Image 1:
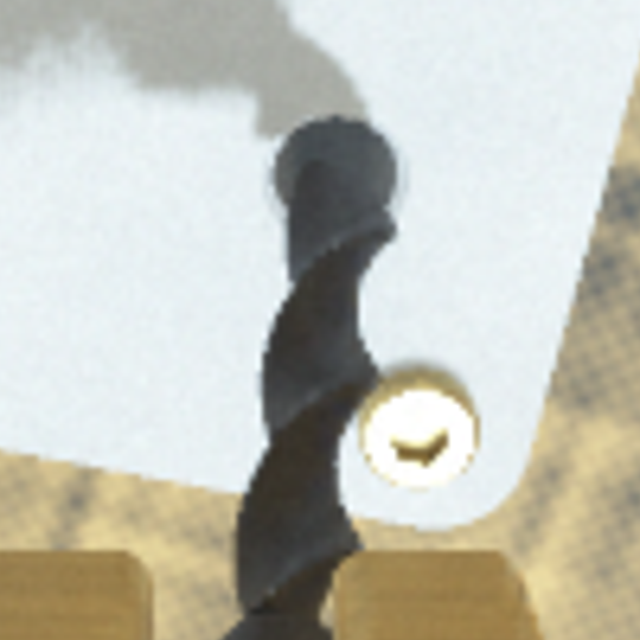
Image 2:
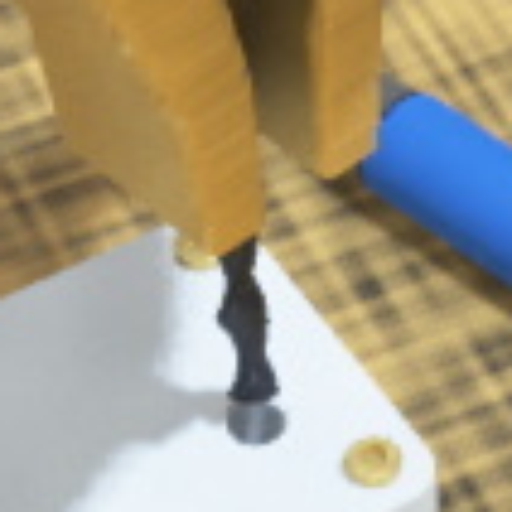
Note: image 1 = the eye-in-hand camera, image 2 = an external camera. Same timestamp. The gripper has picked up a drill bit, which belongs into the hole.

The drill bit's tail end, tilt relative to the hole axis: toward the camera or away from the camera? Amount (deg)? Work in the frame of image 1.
Away, 4 degrees
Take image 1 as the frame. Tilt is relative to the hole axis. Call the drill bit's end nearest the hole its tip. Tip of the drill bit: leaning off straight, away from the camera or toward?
Toward
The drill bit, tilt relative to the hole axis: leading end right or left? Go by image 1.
Right
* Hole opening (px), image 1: (335, 178)
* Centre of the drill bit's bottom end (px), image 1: (346, 198)
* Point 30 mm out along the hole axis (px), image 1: (351, 493)
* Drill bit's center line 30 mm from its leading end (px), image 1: (295, 568)
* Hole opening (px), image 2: (255, 419)
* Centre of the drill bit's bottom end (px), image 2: (253, 393)
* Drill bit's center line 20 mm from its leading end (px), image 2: (235, 272)
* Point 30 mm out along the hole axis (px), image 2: (234, 208)
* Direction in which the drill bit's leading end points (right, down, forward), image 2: [0.01, 0.60, 0.80]
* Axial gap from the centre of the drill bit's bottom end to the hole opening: 3 mm
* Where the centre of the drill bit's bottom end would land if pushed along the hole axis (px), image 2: (255, 415)
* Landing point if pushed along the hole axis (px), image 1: (344, 169)
